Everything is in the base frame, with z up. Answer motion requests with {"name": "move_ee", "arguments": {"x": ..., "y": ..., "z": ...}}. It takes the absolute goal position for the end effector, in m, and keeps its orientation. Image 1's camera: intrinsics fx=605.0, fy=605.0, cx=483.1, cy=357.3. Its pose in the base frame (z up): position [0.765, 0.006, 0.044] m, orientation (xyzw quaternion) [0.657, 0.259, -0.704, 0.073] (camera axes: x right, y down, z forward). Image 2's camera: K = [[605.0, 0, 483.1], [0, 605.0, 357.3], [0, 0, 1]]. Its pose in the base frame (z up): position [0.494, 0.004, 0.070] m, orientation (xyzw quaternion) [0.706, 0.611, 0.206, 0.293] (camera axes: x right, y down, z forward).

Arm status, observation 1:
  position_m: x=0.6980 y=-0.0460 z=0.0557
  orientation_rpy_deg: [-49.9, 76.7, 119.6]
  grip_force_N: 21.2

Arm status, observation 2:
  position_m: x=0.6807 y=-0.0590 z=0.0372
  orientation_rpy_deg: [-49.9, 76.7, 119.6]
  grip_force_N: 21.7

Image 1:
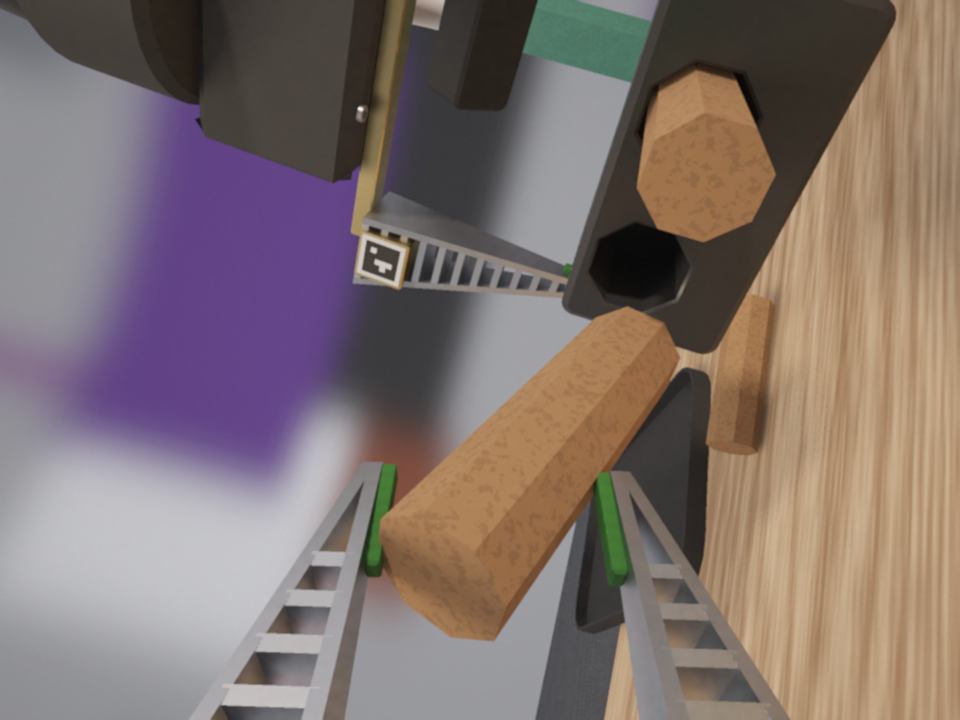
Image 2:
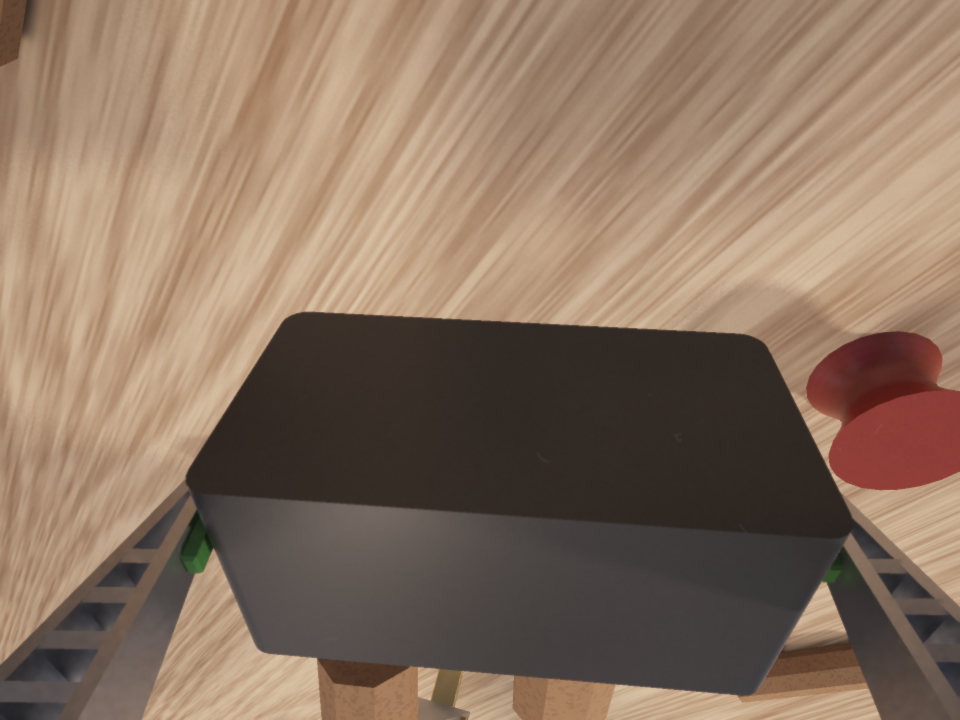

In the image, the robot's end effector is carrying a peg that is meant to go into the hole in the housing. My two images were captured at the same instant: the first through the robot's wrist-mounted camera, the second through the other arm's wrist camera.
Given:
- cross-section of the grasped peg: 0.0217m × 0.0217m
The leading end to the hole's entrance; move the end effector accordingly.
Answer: {"name": "move_ee", "arguments": {"x": 0.6516, "y": -0.0476, "z": 0.0365}}
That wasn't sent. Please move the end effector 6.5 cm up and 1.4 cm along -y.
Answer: {"name": "move_ee", "arguments": {"x": 0.6807, "y": -0.0730, "z": 0.1022}}
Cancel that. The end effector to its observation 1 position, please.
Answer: {"name": "move_ee", "arguments": {"x": 0.6980, "y": -0.0460, "z": 0.0557}}
